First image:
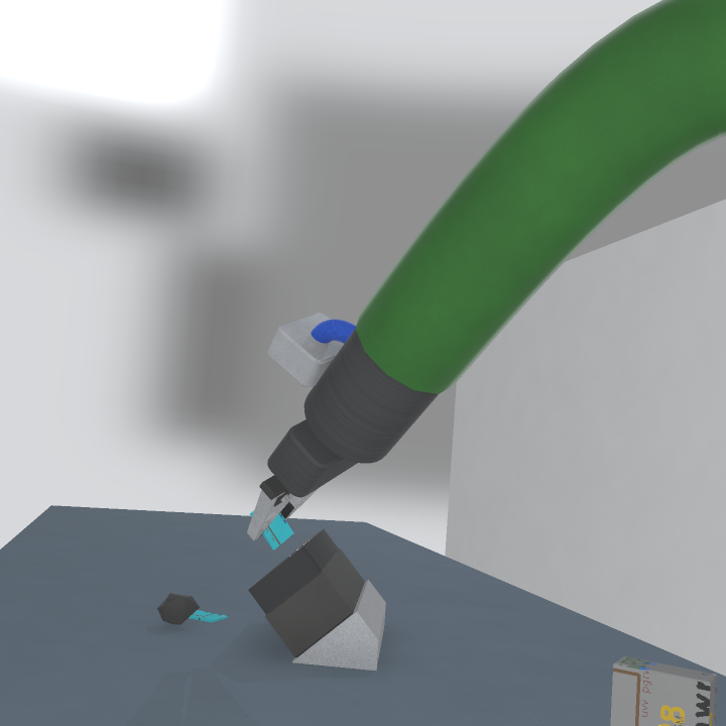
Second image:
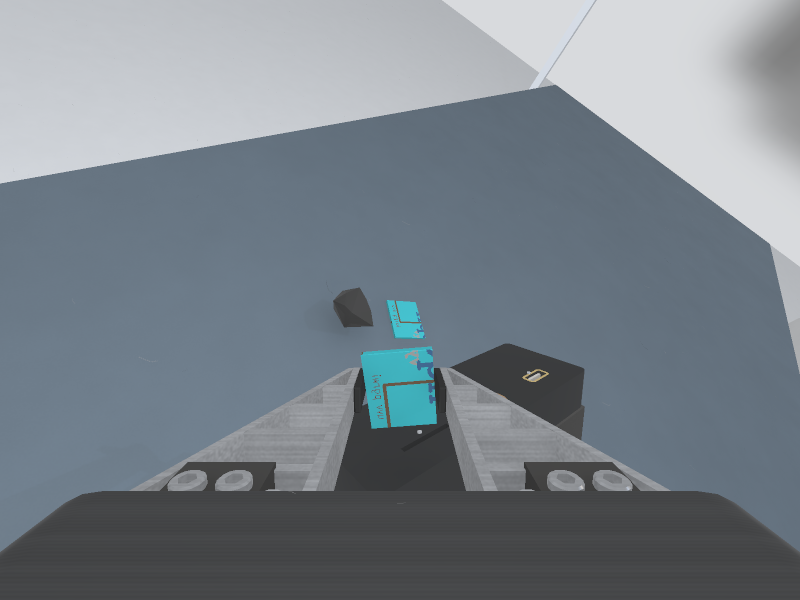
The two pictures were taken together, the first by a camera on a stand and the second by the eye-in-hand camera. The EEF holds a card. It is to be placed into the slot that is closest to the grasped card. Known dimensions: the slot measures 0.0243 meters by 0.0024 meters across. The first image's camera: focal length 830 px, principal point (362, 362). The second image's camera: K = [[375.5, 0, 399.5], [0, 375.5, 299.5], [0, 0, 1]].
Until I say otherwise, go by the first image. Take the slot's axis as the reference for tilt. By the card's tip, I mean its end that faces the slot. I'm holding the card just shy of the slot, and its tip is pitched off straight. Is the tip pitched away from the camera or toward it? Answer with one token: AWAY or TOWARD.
AWAY

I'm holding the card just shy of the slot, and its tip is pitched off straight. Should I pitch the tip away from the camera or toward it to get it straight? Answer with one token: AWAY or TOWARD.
TOWARD

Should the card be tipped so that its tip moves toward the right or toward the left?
Its tip should move toward the right.

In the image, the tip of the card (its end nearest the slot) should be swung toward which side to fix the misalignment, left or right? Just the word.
right

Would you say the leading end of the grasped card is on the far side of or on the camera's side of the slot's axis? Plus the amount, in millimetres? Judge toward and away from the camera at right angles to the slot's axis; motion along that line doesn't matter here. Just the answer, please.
Camera's side, 11.4 mm

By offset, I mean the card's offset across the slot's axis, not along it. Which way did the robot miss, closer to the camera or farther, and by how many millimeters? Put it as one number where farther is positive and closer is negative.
-11.4 mm

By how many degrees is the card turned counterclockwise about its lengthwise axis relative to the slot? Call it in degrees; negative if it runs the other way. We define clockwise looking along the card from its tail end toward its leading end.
-38.1

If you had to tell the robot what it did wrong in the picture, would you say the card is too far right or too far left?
I'd say it's too far left.

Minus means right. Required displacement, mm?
-1.3 mm

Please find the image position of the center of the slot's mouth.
(294, 552)

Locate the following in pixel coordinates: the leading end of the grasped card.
(283, 541)

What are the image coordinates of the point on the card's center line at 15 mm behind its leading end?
(272, 524)

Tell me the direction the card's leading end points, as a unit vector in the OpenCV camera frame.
[0.55, 0.84, 0.00]

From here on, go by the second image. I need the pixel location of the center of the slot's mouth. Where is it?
(426, 436)

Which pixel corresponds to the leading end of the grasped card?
(404, 424)

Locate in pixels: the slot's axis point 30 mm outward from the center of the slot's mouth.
(424, 368)

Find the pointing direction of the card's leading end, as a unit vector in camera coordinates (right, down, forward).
[0.09, 0.91, 0.41]

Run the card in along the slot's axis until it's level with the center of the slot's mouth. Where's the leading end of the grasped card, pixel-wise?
(405, 450)

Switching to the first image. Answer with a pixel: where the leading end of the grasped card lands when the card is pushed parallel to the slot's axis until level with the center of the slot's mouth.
(293, 554)
